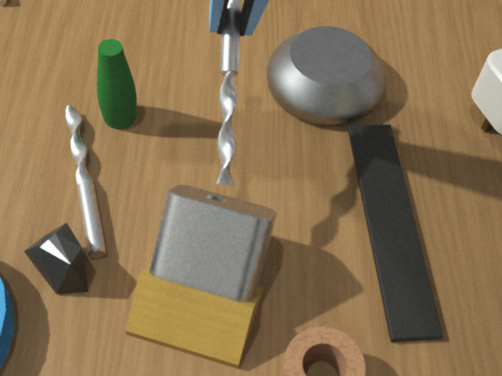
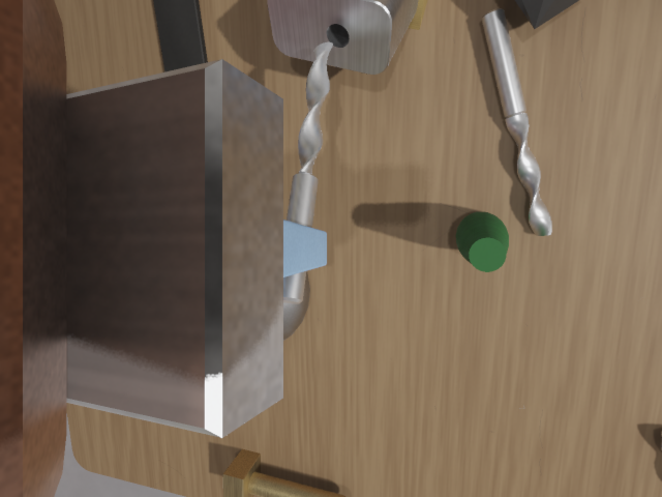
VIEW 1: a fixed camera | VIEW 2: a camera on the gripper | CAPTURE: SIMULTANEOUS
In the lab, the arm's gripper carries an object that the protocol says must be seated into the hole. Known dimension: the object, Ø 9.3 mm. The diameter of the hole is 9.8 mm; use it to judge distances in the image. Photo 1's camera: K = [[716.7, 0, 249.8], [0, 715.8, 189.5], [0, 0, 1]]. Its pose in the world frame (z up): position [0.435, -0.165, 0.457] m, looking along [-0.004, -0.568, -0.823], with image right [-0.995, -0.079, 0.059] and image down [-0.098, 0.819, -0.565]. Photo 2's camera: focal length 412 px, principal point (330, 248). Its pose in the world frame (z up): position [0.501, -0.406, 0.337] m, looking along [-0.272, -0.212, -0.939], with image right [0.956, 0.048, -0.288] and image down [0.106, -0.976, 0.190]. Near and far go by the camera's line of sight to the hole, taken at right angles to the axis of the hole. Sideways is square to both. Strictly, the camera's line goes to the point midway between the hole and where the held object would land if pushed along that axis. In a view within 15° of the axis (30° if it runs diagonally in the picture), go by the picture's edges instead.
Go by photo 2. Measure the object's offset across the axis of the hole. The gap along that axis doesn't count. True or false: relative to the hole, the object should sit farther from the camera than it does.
False
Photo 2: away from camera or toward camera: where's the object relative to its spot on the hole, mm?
away from camera, 2 mm
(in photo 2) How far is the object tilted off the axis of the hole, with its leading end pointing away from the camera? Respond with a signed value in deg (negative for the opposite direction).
-6
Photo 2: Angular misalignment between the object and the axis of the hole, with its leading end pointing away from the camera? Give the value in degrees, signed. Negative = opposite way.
-6
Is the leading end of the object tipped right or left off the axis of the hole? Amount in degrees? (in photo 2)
Left, 21 degrees
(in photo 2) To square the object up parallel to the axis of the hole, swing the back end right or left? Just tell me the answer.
Left
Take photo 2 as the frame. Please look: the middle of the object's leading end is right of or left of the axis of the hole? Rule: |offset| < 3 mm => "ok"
ok
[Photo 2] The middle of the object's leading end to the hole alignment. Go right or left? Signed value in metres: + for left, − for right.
-0.002
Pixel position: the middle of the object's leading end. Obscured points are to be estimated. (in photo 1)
(225, 184)
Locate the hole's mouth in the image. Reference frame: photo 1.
(215, 198)
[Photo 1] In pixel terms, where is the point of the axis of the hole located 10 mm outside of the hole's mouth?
(220, 178)
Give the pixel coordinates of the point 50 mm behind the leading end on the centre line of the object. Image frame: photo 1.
(228, 84)
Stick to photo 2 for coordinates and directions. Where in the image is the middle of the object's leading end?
(323, 47)
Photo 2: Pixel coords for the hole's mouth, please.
(337, 36)
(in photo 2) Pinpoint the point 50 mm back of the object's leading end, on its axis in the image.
(307, 163)
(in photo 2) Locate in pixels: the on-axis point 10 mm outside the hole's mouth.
(328, 50)
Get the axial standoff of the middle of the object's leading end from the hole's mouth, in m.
0.008 m
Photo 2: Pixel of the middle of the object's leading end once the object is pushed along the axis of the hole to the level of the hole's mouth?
(330, 36)
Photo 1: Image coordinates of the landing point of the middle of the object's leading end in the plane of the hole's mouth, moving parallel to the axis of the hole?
(221, 199)
